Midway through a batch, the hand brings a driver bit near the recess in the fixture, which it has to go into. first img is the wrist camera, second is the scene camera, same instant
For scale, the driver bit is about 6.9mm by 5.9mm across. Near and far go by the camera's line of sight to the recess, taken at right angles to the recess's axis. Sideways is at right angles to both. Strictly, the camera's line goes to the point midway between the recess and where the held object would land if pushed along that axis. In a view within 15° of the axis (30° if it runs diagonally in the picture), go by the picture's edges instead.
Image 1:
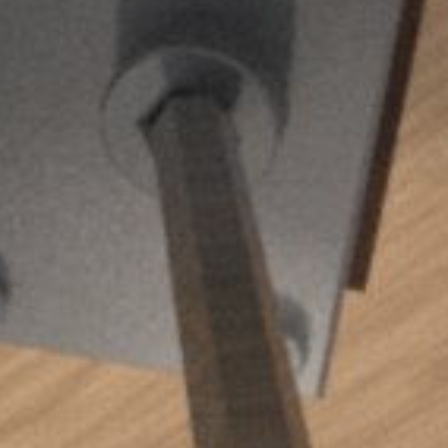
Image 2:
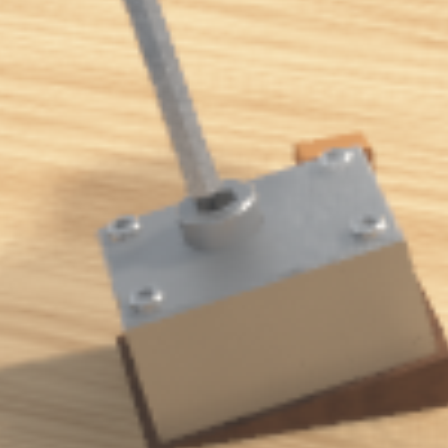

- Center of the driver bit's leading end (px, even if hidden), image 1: [192, 126]
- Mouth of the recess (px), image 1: [188, 130]
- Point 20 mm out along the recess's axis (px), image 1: [137, 252]
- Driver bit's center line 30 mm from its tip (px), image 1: [231, 332]
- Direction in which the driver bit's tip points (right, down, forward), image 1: [-0.27, -0.43, 0.86]
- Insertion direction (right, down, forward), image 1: [-0.01, -0.41, 0.91]
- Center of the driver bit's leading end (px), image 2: [205, 194]
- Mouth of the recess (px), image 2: [214, 200]
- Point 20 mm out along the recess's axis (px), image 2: [185, 106]
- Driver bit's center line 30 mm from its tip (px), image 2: [154, 42]
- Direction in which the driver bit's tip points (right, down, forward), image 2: [0.32, 0.94, 0.10]
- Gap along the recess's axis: 1.5 mm
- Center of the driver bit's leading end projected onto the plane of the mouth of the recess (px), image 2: [208, 201]
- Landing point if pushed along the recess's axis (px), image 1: [195, 119]
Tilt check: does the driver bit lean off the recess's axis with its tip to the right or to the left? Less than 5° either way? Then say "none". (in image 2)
none
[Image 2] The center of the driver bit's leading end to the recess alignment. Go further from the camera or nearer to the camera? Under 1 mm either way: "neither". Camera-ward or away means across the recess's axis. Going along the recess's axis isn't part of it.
neither
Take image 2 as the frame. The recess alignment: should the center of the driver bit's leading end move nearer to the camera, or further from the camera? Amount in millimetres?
Nearer, 0.4 mm
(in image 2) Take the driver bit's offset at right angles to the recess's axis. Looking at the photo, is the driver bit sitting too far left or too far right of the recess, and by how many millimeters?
Too far left, 1.2 mm
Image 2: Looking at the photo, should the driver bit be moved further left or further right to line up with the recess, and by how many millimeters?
Further right, 1.2 mm
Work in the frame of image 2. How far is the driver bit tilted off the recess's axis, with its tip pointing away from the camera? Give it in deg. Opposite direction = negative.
-15
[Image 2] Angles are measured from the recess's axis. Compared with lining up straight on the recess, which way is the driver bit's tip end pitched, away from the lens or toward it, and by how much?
Toward the lens, 15°
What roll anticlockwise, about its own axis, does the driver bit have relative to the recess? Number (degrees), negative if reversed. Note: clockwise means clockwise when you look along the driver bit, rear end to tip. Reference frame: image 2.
7
